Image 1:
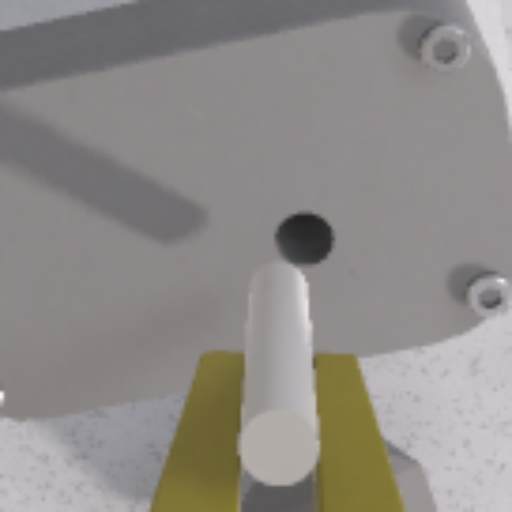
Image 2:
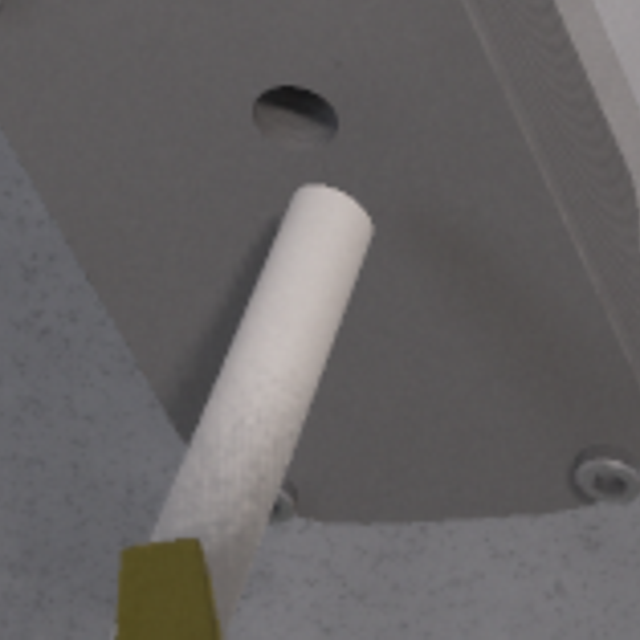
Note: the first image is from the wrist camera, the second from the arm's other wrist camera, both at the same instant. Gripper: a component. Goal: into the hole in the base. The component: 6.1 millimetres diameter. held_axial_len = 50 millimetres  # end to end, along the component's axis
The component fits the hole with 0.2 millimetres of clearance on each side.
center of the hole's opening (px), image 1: (304, 239)
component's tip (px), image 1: (278, 289)
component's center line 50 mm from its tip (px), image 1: (279, 446)
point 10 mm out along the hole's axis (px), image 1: (308, 281)
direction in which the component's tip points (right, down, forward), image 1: [0.03, -0.18, 0.98]
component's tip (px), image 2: (332, 216)
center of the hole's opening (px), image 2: (295, 118)
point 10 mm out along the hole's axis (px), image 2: (280, 226)
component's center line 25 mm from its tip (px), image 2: (207, 536)
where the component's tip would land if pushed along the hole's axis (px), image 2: (338, 148)
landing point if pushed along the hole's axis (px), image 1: (276, 263)

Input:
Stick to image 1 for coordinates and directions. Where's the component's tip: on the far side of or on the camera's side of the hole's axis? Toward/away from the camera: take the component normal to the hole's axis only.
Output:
far side

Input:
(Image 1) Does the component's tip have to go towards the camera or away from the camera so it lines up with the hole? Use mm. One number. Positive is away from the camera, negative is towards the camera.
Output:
-2.6

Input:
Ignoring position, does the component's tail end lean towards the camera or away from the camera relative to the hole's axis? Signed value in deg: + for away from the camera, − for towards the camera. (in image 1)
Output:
-14

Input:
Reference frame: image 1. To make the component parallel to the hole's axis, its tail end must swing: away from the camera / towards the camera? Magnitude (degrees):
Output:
away, 14 degrees

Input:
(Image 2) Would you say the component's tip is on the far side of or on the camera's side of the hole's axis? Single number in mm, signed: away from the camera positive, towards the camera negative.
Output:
+2.2

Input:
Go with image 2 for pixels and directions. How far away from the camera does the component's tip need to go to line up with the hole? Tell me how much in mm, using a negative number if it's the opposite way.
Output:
-2.2
